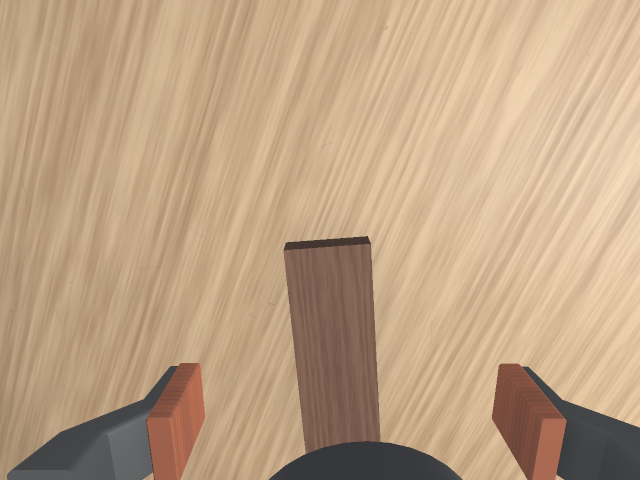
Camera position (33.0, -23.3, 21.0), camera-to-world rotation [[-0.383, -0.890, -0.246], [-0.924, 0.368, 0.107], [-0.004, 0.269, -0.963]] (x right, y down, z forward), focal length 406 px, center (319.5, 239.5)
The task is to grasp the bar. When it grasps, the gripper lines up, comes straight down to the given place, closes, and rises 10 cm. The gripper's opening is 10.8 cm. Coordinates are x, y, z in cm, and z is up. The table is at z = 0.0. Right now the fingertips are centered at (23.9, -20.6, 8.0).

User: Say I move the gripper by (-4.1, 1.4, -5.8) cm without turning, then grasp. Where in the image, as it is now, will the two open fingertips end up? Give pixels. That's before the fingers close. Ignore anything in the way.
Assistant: (245, 393) and (446, 393)

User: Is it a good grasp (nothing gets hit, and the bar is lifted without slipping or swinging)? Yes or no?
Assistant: No
